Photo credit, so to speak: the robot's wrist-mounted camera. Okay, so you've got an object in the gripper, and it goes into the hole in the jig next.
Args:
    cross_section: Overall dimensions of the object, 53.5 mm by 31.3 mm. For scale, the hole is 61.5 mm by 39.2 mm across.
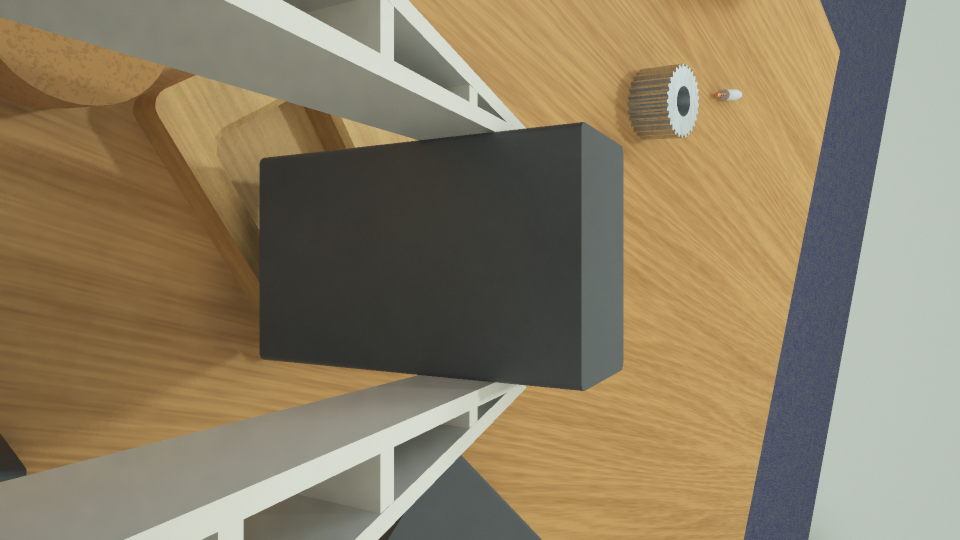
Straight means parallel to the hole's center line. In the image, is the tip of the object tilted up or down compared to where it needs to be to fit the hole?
down

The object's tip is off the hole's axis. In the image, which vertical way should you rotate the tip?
Up

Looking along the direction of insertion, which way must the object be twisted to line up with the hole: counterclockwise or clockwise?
counterclockwise

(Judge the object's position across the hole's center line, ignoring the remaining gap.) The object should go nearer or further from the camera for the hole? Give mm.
Further, 11 mm.

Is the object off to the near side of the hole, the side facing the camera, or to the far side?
near

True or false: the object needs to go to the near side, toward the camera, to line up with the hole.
False

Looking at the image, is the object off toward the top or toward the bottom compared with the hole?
It's off toward the bottom of the image.

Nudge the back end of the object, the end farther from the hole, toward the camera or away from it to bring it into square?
Toward the camera

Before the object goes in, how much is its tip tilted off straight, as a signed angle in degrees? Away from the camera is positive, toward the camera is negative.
-14.8°

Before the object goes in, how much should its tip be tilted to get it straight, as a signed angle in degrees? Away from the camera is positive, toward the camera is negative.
+14.8°
